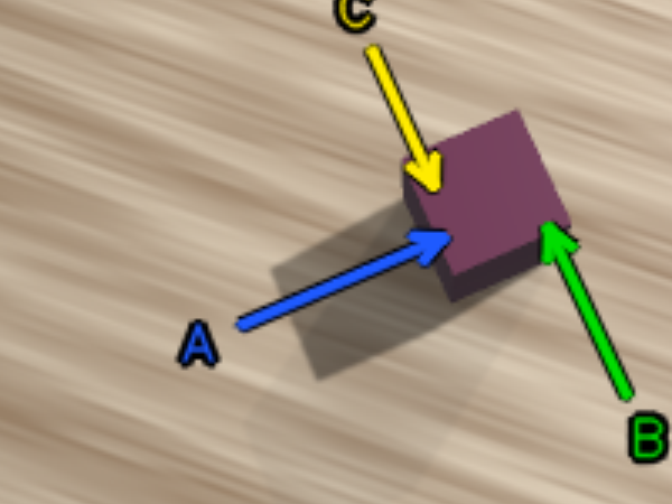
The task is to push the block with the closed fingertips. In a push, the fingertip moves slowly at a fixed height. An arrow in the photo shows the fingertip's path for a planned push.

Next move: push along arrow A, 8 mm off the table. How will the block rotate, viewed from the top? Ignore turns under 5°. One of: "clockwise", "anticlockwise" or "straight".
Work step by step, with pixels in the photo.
The push goes from (242, 324) to (443, 237).
In the photo, it goes mostly right.
The center of mass is at (482, 209). Projected to the push's height, it's at (481, 219).
The push's line passes through the center of mass.
Pushing right, through the center of mass, slides it with almost no turn.
Answer: straight
